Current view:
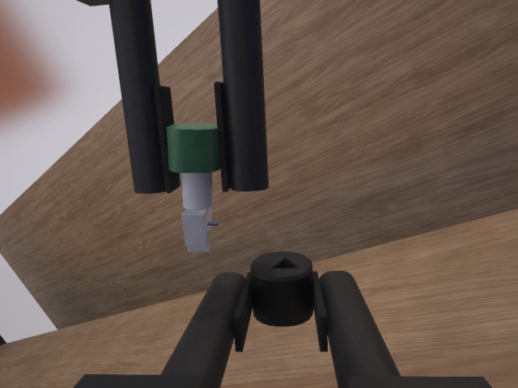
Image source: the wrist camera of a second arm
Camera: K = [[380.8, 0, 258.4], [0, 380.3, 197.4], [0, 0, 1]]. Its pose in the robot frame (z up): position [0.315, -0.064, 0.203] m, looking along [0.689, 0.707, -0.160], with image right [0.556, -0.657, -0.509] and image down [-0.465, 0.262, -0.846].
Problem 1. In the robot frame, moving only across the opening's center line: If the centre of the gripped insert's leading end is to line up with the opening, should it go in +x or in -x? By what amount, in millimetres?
+x, 4.8 mm
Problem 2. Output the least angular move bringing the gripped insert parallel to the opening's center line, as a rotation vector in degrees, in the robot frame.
[-4, -1, 0]
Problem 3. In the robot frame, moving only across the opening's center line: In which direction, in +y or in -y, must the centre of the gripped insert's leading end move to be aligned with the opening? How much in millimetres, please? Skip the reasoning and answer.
-y, 28.9 mm
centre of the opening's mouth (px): (285, 264)
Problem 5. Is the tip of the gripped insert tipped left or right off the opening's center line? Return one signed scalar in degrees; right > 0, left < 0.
-4
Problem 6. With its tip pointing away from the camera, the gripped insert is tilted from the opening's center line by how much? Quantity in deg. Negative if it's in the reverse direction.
+1
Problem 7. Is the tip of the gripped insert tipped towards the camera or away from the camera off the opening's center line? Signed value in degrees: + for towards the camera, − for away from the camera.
-1
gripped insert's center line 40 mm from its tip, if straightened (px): (187, 134)
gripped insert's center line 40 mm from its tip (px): (195, 134)
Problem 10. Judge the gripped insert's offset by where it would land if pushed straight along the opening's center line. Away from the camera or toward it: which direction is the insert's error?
Away from the camera.
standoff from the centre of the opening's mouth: 0.4 mm
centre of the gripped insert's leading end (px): (199, 249)
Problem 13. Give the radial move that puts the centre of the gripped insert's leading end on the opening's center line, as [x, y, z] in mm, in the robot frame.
[4.8, -28.9, -14.4]
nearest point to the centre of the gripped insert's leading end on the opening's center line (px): (285, 263)
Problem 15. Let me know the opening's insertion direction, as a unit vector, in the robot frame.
[-0.23, 0.40, -0.88]
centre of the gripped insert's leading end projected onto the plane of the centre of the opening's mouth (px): (199, 250)
